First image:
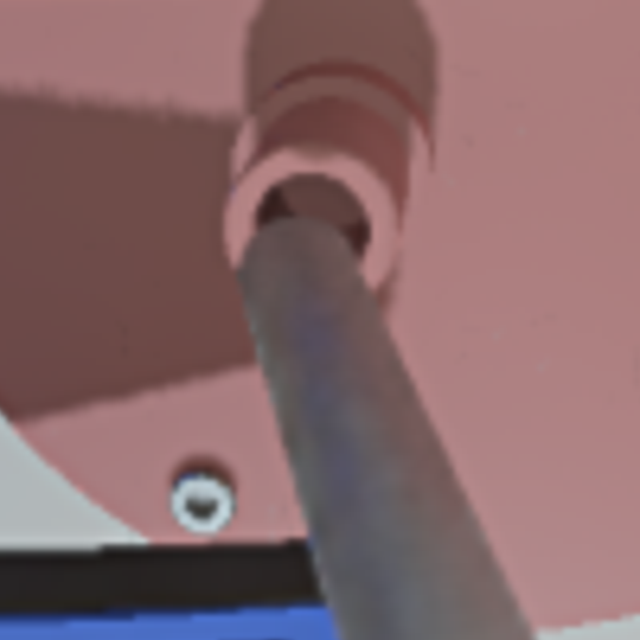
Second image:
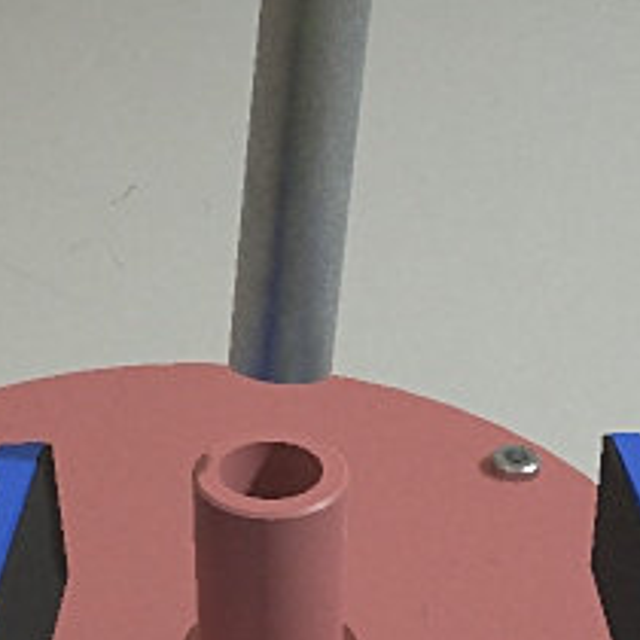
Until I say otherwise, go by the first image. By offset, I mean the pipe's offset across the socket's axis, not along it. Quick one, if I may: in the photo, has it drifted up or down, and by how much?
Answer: Down, 1 mm
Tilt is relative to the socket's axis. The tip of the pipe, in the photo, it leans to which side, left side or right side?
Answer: left
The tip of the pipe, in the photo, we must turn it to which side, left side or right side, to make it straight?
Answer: right
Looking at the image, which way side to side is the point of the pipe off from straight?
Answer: Left
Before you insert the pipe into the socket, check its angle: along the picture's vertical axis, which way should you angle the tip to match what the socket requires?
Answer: Down
